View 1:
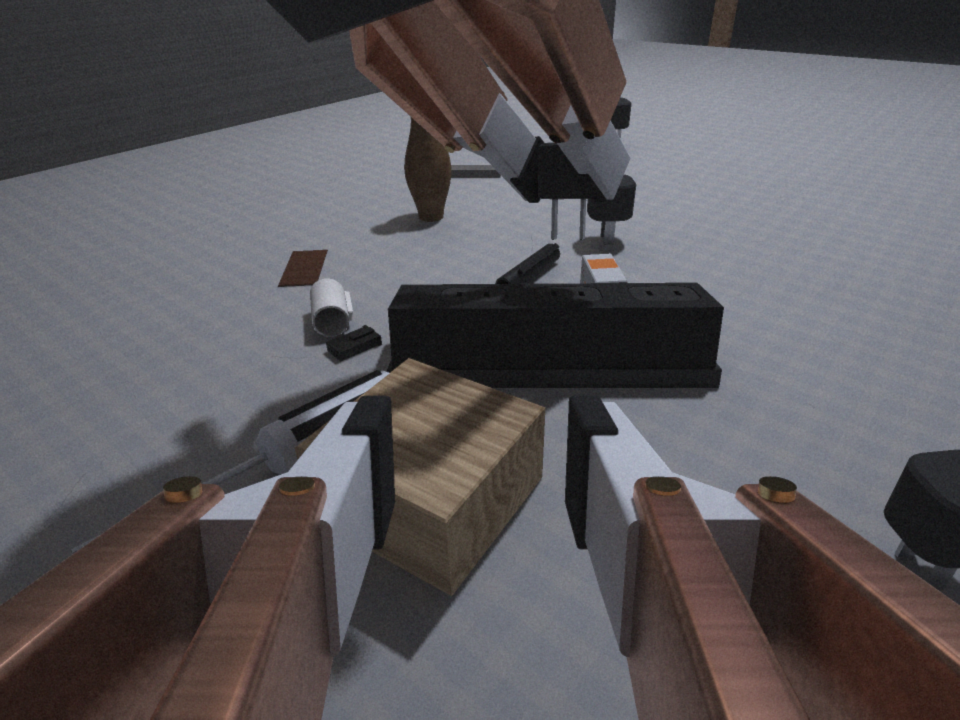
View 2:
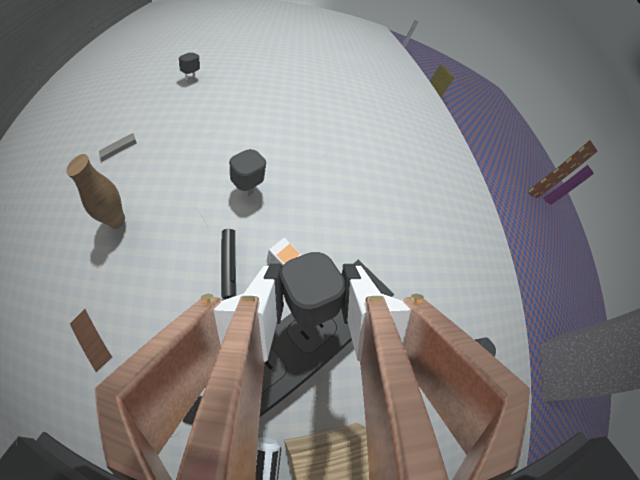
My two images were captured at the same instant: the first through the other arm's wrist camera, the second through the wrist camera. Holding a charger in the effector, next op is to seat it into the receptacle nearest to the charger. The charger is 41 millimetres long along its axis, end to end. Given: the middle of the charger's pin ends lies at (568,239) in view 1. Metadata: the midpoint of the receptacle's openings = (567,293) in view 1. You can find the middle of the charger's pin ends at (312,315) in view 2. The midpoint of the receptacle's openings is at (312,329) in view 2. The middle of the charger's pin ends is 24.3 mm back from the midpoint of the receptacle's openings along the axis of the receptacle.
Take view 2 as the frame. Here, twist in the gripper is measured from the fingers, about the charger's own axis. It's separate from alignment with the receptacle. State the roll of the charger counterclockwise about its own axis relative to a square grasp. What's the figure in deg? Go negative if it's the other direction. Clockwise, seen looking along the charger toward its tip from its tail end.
25.9
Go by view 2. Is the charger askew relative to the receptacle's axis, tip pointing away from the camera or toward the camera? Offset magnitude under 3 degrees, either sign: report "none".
Toward
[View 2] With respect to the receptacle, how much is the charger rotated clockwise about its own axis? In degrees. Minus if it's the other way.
16.2
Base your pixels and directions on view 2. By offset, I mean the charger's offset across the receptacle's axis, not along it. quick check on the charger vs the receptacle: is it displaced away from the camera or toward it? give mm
away from the camera, 1.1 mm
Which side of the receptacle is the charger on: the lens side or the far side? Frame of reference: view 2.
the far side
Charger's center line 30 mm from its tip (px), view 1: (569,170)
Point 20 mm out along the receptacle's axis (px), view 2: (315,320)
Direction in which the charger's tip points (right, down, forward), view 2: [0.00, 0.64, 0.77]
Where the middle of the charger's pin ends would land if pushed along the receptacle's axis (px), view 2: (308,326)
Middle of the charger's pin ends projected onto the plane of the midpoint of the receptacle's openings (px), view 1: (566,291)
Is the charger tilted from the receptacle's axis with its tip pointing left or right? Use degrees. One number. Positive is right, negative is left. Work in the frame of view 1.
0.6
